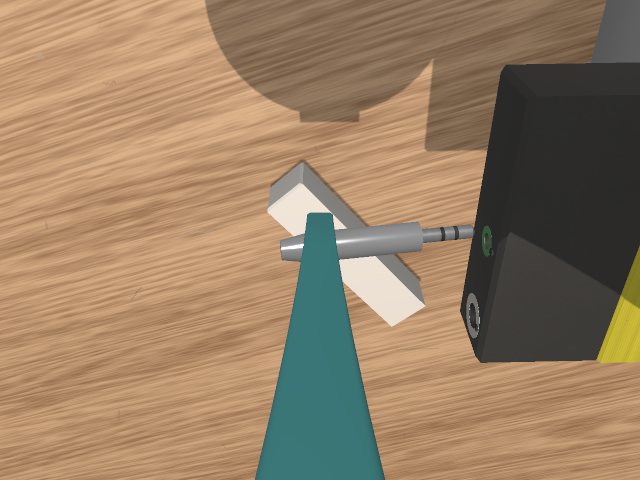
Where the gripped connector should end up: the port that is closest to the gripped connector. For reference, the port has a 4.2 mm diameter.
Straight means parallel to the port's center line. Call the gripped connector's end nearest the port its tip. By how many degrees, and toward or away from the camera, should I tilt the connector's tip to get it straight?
6 degrees, toward the camera.
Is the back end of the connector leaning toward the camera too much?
Yes
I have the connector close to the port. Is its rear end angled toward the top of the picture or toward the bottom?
Bottom
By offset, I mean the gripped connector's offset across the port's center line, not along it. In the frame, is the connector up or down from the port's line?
It's up from the line in the frame.
